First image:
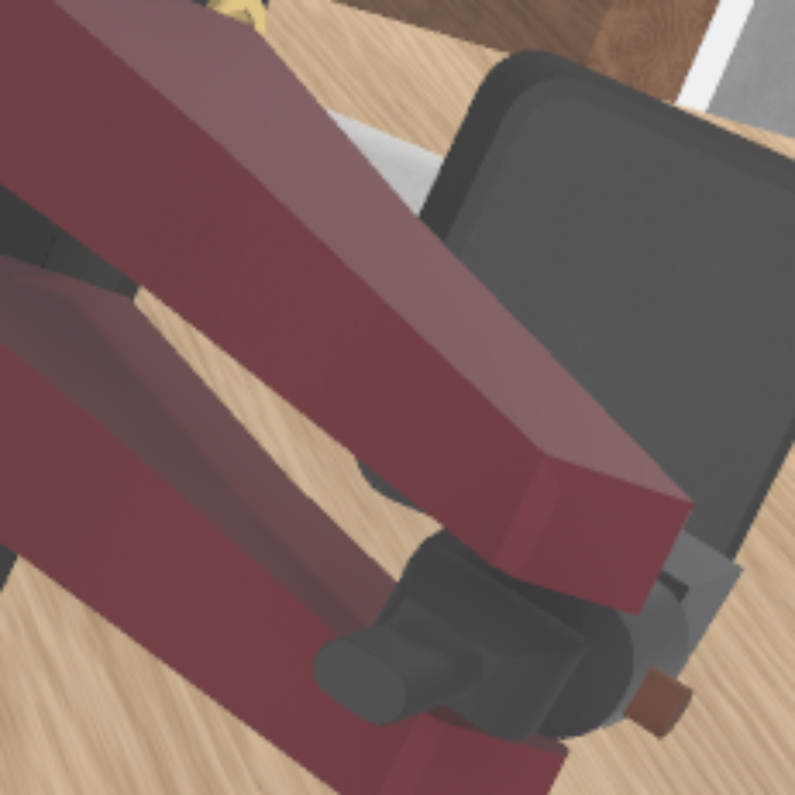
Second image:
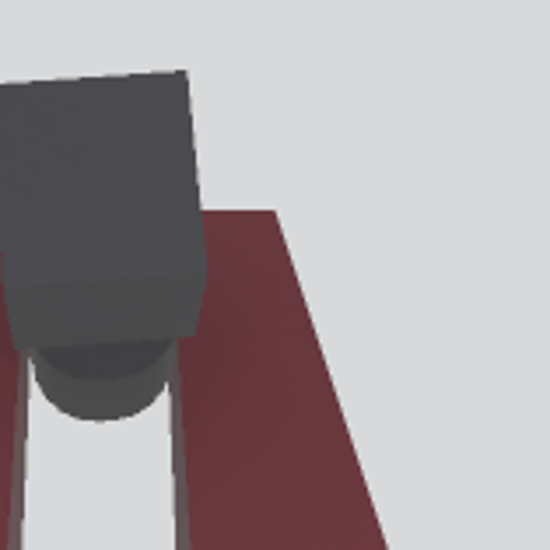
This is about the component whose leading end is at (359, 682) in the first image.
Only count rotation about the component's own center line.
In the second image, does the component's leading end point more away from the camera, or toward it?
away
